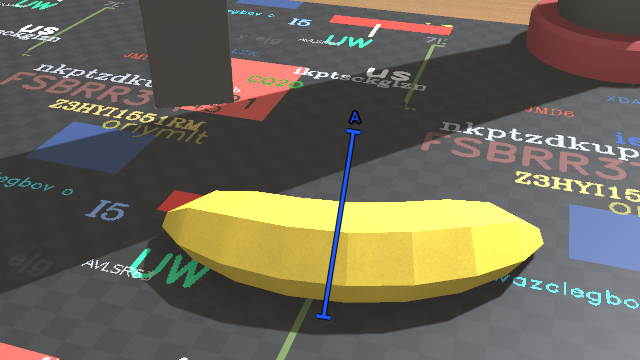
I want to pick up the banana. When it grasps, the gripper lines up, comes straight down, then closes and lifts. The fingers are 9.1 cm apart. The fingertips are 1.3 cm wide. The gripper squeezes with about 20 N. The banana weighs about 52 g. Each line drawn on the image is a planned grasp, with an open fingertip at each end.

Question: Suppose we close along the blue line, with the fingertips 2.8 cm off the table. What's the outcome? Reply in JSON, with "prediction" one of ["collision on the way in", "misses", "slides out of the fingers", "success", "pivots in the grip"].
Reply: {"prediction": "misses"}
